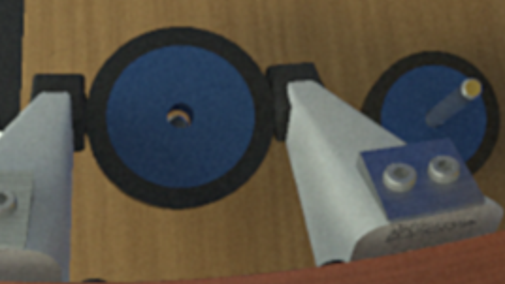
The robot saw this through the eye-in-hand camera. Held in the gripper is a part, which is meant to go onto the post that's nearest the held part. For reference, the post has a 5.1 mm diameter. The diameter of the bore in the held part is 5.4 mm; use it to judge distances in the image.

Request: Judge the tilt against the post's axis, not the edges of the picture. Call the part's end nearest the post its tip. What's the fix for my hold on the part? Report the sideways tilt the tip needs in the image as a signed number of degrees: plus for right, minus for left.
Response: 6°
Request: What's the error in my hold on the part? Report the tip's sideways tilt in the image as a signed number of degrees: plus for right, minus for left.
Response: -6°
